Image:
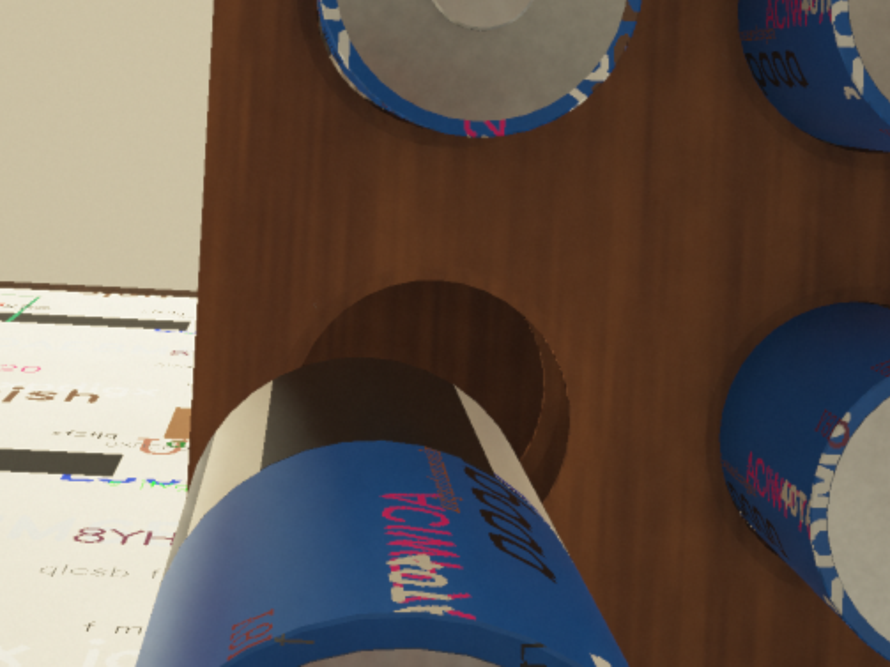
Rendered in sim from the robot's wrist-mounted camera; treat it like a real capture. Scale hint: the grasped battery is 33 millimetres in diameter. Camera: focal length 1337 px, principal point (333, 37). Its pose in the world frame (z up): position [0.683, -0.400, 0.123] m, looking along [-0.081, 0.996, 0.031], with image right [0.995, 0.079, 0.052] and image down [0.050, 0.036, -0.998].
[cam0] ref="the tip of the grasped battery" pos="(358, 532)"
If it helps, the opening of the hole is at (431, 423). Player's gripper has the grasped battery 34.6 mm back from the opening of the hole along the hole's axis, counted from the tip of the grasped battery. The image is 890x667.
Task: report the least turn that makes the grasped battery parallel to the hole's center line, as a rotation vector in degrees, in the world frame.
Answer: [0, 0, 0]
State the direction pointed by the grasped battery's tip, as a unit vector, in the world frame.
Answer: [-0.09, 1.00, 0.00]
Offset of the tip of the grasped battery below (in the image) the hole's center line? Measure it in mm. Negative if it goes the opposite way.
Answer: 1.3
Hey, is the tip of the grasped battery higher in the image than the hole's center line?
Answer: No
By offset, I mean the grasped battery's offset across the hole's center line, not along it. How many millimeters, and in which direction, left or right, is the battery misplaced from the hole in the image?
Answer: 9.9 mm, left
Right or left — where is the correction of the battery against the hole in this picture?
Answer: Right
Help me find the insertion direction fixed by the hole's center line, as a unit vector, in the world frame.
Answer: [-0.09, 1.00, 0.00]
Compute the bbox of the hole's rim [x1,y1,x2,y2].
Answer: [291, 281, 571, 565]
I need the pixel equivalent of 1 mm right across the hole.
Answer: 8.3
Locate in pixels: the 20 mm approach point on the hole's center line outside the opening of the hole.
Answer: (448, 472)
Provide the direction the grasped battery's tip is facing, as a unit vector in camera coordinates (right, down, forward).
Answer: [-0.01, 0.03, 1.00]
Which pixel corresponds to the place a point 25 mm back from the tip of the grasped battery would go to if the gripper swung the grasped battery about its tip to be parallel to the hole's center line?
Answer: (369, 644)
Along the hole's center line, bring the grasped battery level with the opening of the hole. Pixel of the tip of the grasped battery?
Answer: (349, 434)
